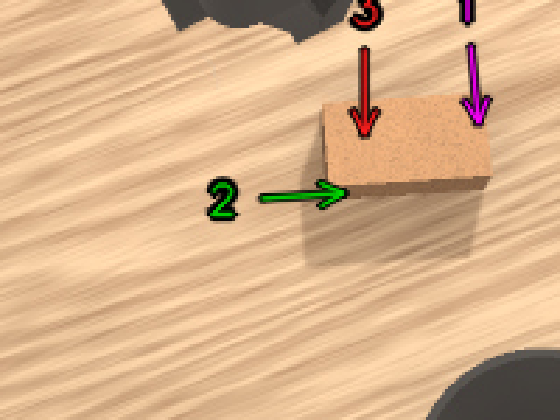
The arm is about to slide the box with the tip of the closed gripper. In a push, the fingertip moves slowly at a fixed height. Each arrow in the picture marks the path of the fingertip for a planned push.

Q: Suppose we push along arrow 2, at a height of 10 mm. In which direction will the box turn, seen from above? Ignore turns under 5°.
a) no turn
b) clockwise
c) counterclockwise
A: c
